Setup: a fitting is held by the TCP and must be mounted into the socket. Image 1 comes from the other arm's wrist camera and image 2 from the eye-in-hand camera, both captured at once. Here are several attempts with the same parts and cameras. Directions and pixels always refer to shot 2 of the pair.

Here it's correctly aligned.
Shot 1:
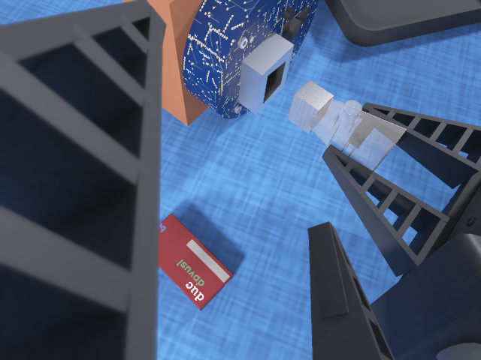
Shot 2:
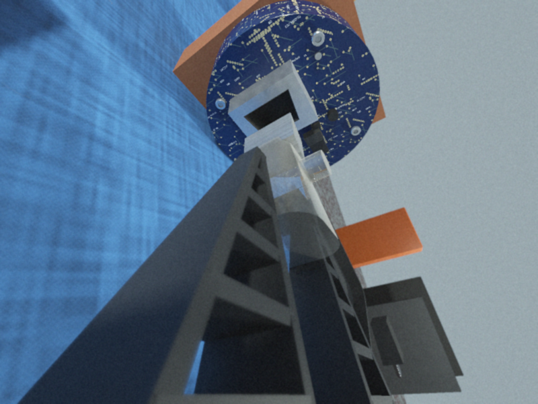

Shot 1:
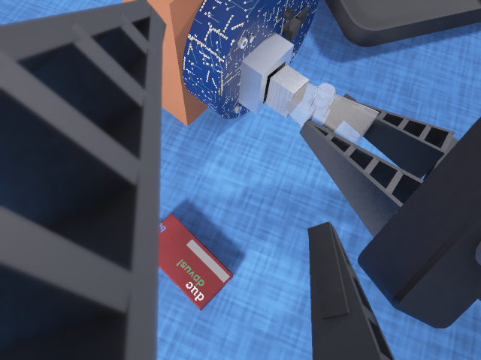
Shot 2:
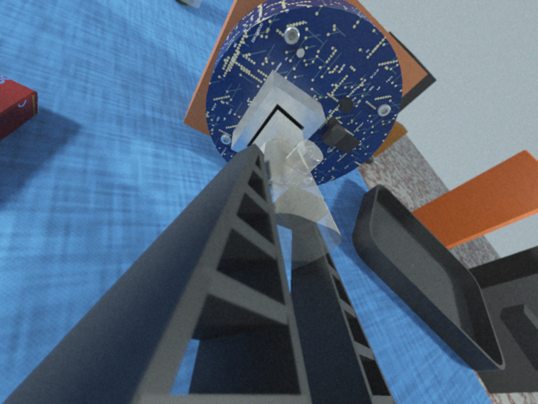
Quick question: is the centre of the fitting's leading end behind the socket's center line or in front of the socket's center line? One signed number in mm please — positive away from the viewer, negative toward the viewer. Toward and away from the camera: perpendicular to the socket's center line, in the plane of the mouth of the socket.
0.1
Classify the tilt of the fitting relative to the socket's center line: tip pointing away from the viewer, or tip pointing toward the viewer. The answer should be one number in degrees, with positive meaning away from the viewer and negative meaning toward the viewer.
0
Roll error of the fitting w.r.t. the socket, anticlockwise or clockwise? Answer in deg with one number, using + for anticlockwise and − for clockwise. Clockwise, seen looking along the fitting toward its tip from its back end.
0

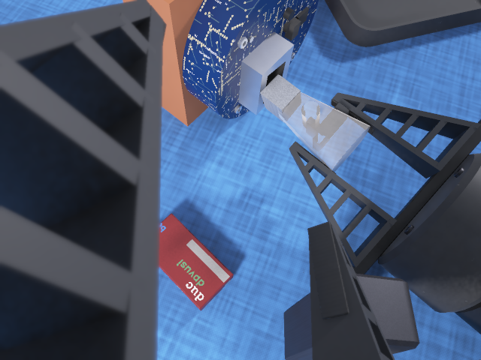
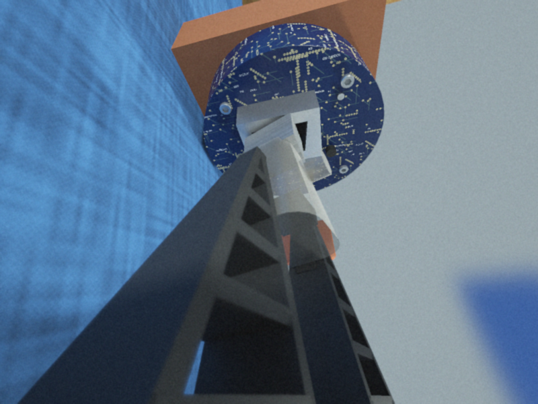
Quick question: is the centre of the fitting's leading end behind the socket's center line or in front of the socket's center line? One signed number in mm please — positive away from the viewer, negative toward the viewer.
-4.1
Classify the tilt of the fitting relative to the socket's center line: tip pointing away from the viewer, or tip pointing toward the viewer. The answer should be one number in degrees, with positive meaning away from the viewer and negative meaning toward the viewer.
3
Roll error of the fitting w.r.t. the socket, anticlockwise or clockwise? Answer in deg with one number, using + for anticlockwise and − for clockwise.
20

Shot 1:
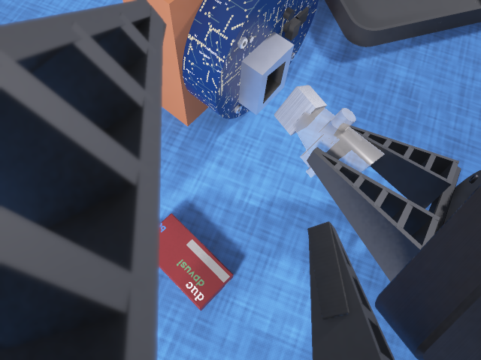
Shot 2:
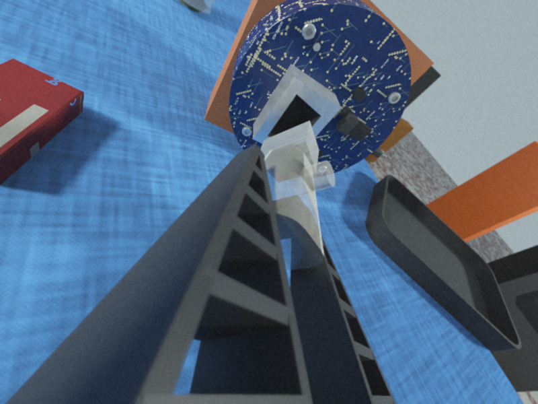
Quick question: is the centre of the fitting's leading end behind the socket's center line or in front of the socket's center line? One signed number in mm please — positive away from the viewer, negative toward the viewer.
0.5
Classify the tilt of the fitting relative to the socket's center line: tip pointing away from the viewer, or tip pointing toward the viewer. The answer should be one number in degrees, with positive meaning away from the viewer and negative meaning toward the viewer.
4
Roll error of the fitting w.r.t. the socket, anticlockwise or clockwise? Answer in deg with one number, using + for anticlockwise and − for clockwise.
-26

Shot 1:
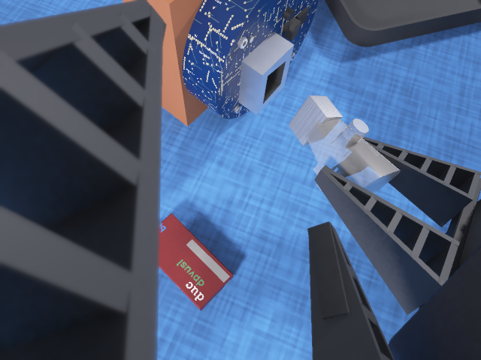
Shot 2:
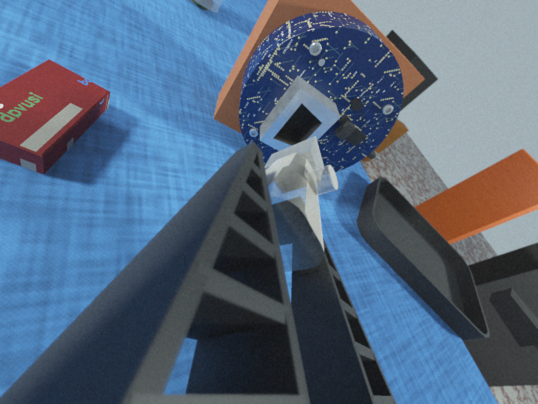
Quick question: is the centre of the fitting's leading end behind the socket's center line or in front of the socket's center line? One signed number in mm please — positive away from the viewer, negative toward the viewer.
-1.4
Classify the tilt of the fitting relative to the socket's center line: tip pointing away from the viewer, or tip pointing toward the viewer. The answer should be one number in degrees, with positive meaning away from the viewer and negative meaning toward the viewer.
16
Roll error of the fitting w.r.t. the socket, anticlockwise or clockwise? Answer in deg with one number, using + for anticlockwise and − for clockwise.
-24
